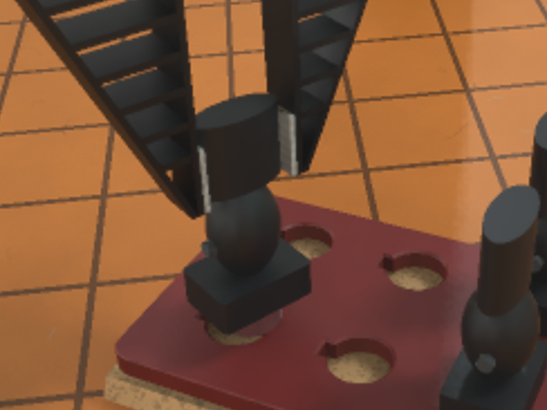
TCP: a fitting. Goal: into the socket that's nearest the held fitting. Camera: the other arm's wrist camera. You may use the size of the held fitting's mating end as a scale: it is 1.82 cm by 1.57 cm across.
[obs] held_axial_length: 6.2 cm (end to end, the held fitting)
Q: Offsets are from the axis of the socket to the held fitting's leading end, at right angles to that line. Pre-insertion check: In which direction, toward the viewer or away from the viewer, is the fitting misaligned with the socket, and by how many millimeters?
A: Toward the viewer, 2 mm

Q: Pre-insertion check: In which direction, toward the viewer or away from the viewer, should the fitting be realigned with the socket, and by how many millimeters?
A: Away from the viewer, 2 mm

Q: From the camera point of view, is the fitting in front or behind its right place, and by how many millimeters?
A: In front, 2 mm

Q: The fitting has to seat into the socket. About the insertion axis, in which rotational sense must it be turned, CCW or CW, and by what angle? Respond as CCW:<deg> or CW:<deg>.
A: CCW:26.6

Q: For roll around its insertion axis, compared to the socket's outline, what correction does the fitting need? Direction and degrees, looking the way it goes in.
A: Counterclockwise 26.6°

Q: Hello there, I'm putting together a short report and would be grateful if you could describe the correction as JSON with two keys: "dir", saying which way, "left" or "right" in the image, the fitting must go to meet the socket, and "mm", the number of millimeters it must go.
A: {"dir": "left", "mm": 3}

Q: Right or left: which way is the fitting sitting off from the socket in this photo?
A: right

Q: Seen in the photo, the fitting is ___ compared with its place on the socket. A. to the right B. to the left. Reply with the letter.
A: A
